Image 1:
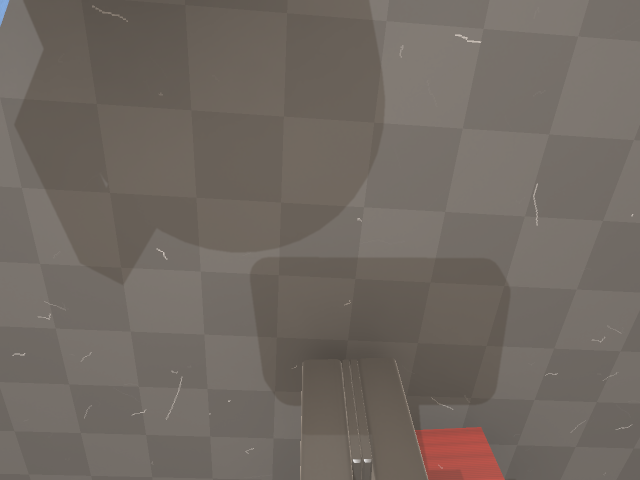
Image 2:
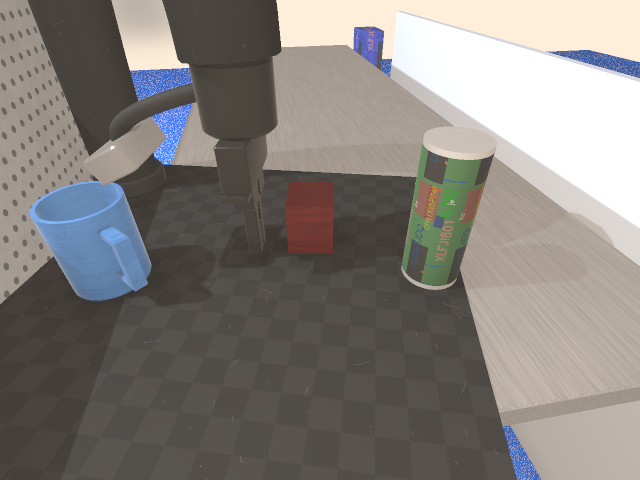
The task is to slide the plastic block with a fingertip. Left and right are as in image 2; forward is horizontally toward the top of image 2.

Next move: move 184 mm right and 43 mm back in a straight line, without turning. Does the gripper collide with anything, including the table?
Yes.
